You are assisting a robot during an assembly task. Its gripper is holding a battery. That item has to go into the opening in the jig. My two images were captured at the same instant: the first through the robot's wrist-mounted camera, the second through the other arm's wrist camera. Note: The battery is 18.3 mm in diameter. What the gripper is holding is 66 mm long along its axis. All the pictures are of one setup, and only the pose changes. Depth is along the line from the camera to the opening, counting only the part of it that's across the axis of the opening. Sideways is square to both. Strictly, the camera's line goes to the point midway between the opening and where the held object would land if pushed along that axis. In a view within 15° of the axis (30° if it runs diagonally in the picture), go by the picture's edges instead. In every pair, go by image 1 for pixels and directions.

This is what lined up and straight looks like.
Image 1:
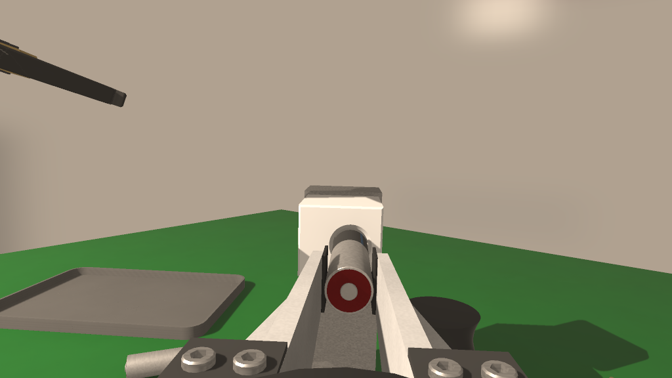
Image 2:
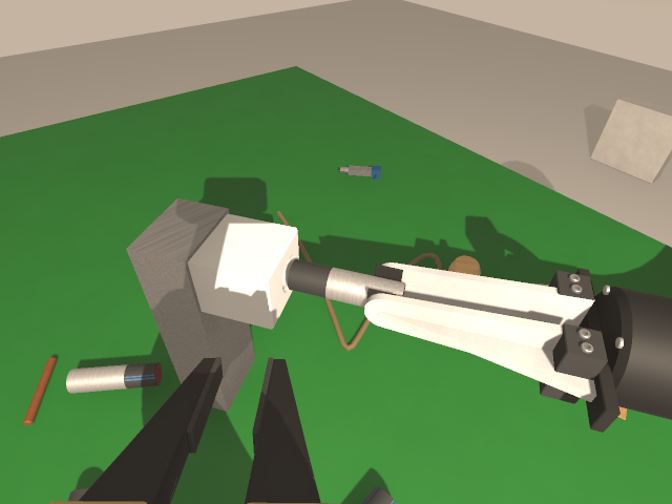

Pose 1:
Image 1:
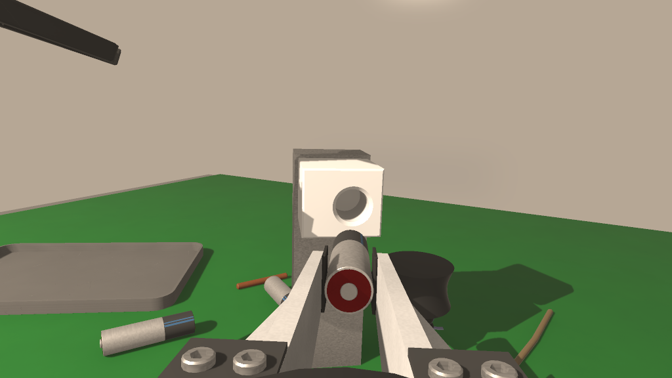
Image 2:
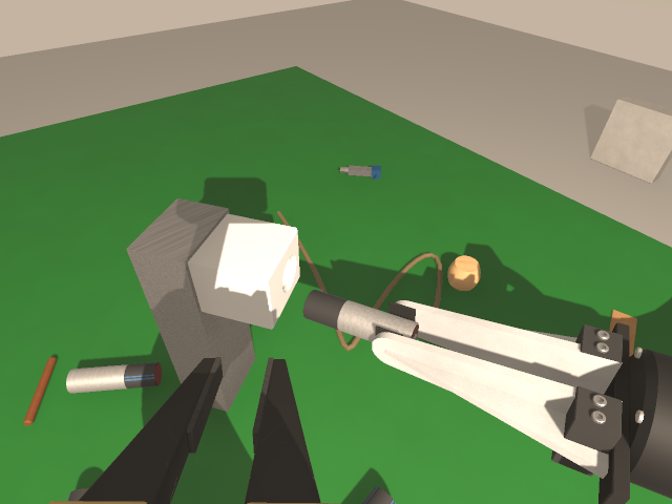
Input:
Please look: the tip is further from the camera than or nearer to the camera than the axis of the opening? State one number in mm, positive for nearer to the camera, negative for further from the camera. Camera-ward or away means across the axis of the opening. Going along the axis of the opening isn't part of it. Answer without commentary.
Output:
-13.8
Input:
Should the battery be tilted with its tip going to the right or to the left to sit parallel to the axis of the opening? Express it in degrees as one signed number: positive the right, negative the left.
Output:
-6.3
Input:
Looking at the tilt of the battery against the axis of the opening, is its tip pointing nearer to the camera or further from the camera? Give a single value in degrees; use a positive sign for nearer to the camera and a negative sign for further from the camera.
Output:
-10.1

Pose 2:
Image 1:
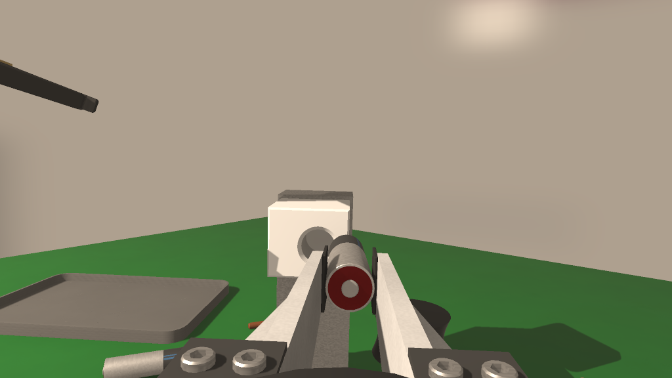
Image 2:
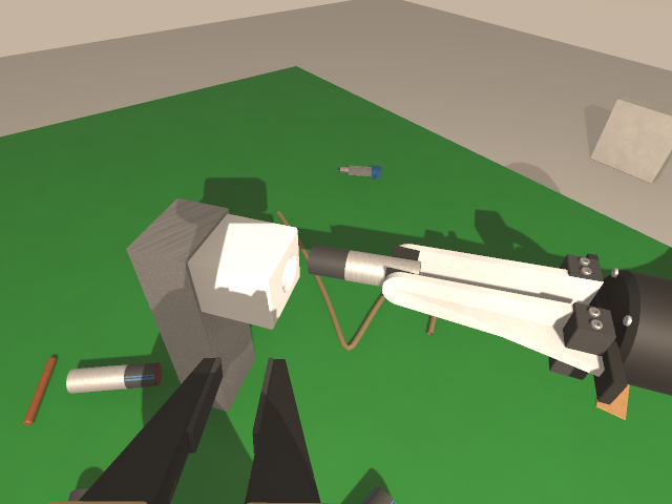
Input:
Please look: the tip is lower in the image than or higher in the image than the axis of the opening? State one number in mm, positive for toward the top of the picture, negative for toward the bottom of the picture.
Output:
-0.4
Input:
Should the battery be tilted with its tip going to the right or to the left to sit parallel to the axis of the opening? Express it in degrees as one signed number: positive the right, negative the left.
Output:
1.5
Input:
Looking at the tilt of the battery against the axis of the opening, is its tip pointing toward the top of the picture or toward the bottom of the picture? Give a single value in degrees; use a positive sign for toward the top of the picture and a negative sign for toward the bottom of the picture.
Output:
-2.3

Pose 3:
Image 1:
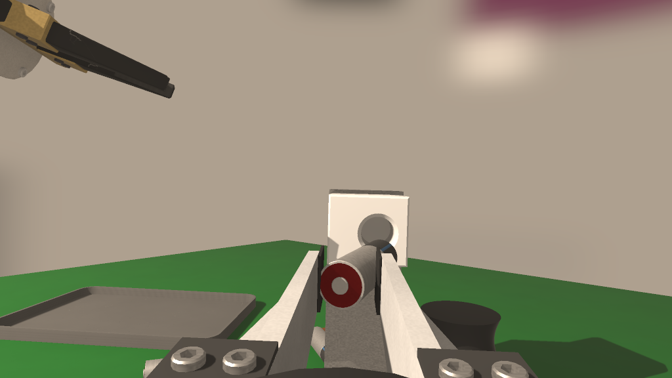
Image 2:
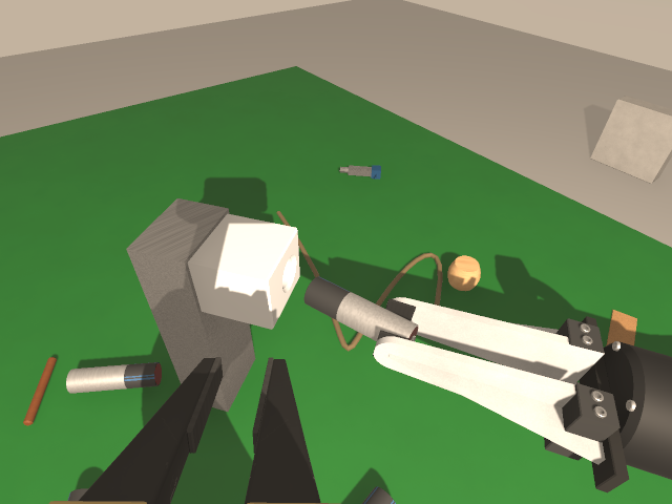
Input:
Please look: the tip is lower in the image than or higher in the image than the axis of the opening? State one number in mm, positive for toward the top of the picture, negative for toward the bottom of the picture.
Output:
-10.4
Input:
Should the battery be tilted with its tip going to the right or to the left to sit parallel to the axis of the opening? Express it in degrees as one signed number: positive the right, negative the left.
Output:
-17.0
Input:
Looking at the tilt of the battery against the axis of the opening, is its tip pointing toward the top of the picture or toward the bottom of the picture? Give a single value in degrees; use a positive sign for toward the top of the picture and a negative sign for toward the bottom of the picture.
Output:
-0.4

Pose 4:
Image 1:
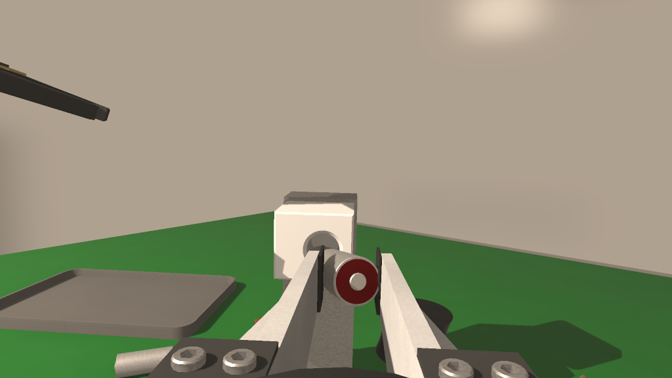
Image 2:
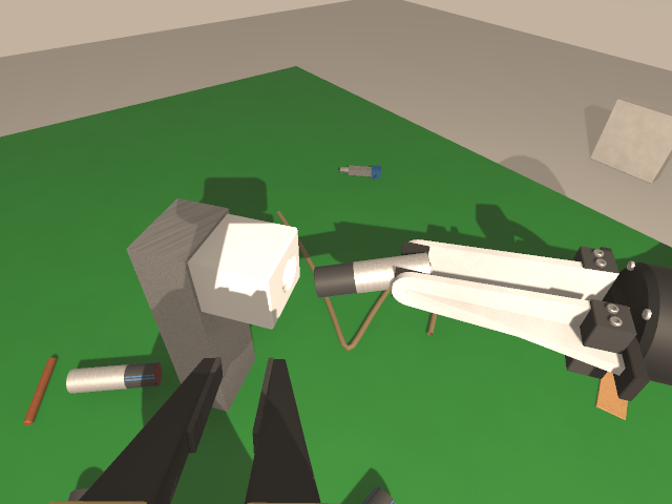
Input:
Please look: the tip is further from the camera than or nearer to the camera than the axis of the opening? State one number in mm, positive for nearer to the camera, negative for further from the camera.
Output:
-2.4
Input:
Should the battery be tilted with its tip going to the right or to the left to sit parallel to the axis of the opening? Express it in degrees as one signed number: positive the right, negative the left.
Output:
13.2
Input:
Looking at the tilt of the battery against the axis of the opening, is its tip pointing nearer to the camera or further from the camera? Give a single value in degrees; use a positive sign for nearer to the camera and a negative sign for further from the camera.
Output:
-15.0

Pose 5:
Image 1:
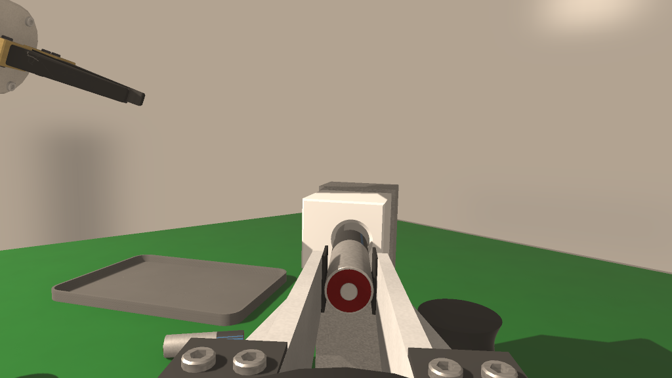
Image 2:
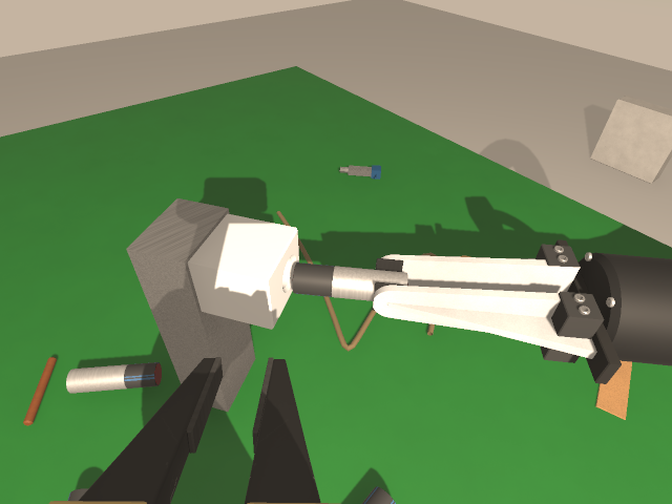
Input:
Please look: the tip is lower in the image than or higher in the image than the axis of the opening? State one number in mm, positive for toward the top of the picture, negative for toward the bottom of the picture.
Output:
-2.5
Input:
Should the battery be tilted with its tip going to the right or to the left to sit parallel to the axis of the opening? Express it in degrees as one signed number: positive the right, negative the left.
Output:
9.8
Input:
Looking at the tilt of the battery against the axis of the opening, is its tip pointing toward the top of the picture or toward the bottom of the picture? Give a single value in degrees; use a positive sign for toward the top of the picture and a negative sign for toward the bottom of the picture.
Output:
0.1
